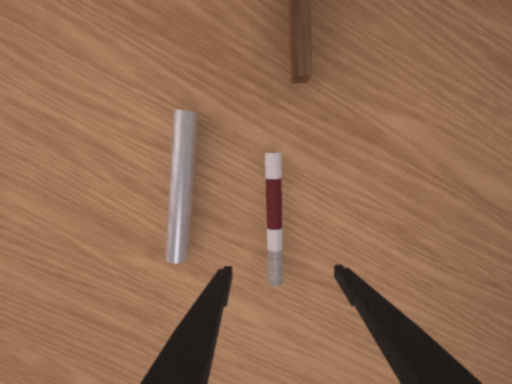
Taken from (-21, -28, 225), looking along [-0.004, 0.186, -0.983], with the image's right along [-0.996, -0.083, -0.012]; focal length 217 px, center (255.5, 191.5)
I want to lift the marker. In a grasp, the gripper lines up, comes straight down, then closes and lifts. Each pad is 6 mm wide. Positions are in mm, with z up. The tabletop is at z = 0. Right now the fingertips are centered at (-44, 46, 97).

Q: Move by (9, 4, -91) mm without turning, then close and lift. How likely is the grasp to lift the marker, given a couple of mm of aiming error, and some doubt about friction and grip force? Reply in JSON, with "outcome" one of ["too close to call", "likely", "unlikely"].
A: {"outcome": "likely"}

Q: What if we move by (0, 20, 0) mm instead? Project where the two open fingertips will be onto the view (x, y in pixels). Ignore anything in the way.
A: (230, 299) and (329, 298)

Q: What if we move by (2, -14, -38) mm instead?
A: (236, 229) and (317, 228)

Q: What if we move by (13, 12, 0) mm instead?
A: (212, 286) and (311, 285)

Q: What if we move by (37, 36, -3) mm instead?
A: (177, 311) and (271, 311)

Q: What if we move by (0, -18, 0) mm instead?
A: (234, 245) and (338, 244)

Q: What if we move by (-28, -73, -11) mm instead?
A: (285, 160) and (388, 158)
